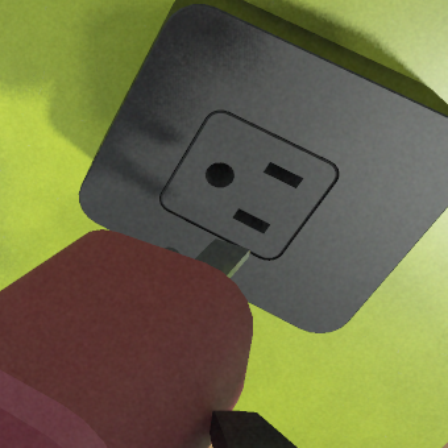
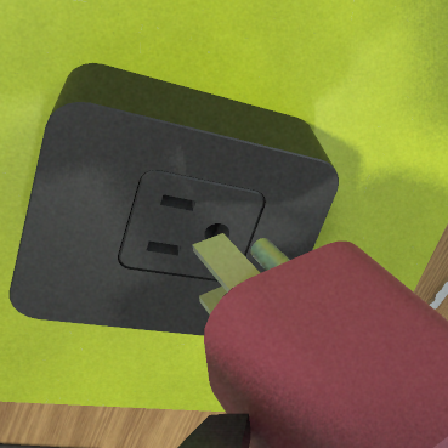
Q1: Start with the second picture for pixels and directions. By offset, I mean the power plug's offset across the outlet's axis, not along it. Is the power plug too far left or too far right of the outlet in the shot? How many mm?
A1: Right, 8 mm
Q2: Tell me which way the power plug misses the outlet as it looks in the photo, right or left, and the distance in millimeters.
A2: Right, 8 millimeters
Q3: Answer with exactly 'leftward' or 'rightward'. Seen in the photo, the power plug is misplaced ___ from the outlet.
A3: rightward
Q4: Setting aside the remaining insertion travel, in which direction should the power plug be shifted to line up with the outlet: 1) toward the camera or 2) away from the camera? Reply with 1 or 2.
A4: 2
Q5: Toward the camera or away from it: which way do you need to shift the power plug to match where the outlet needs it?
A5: Away
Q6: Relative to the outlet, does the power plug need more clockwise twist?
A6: Yes.
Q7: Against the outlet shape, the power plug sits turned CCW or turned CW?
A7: CCW
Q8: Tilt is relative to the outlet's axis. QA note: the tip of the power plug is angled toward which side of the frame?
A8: Left
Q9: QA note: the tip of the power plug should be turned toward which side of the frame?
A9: Right
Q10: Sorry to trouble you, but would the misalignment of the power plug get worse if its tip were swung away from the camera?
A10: No
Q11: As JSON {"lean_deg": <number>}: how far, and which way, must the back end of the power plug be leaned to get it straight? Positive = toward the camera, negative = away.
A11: {"lean_deg": 3.7}
